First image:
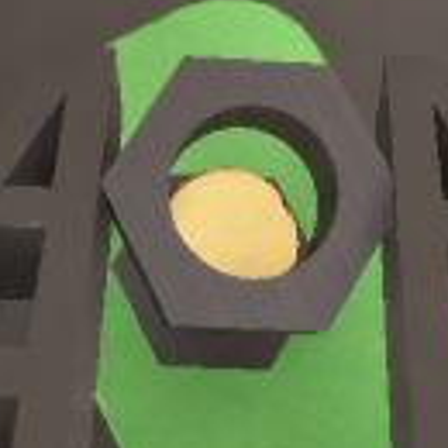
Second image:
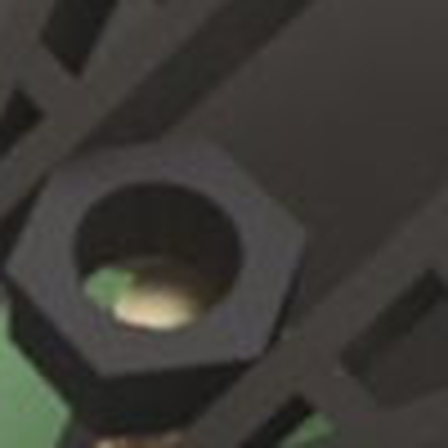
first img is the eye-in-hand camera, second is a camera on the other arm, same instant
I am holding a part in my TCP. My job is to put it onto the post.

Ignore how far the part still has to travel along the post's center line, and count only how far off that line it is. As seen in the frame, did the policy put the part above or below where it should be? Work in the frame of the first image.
Above
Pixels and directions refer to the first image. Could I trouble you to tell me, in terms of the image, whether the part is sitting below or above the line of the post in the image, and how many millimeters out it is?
Above, 2.2 mm
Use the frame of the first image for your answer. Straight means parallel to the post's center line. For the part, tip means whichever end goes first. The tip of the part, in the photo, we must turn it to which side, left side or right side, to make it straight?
right
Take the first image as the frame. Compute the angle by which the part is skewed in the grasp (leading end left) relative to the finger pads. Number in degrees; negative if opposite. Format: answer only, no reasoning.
6
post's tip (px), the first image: [225, 241]
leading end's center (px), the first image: [240, 205]
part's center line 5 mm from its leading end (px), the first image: [248, 196]
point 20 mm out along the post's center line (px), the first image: [234, 204]
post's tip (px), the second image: [186, 320]
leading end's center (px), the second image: [151, 324]
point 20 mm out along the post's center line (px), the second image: [222, 148]
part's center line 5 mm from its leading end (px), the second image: [154, 282]
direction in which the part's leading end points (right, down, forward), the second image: [-0.02, 0.59, 0.81]
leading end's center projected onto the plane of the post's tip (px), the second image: [150, 329]
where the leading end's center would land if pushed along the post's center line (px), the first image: [239, 206]
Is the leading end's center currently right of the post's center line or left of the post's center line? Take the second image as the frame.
left
